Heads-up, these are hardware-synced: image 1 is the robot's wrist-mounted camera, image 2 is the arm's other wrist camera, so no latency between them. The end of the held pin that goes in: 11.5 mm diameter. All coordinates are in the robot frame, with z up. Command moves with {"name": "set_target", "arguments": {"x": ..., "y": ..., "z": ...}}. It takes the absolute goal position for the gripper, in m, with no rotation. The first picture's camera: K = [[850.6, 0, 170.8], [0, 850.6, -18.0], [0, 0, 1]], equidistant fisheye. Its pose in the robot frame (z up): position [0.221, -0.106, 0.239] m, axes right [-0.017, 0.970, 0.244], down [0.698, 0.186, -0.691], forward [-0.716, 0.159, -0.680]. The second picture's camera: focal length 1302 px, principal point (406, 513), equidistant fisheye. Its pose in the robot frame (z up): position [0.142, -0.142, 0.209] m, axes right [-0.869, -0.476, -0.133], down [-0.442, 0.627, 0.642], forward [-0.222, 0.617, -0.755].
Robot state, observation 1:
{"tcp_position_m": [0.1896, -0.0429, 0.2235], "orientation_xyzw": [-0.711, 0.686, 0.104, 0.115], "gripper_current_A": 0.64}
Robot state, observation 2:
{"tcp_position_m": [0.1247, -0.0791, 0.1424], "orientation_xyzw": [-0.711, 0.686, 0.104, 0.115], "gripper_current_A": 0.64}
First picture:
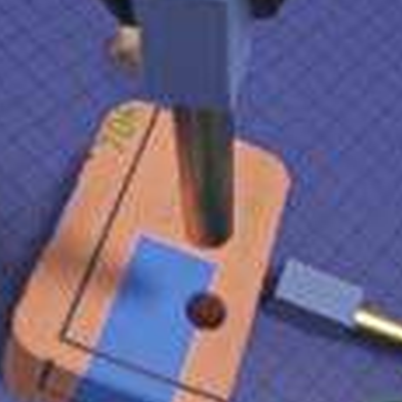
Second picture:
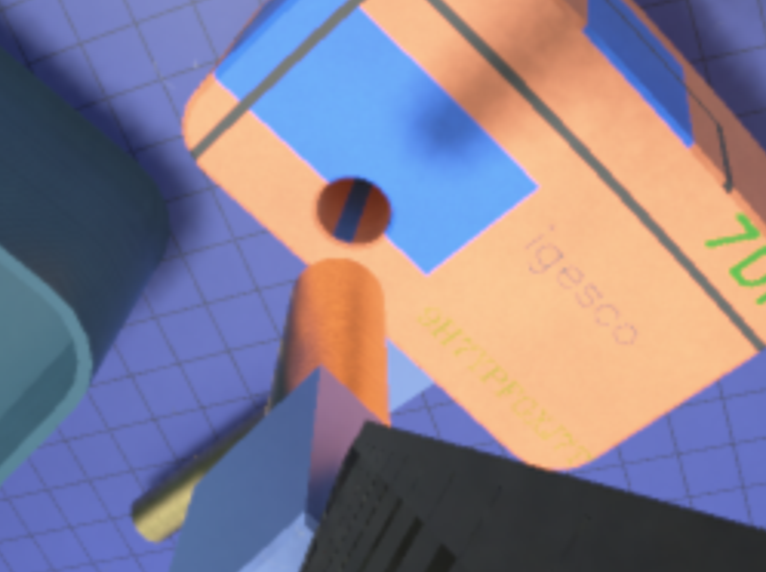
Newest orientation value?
[-0.711, 0.686, 0.104, 0.115]
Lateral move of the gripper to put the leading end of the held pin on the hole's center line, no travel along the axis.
{"name": "set_target", "arguments": {"x": 0.1246, "y": -0.0666, "z": 0.1424}}
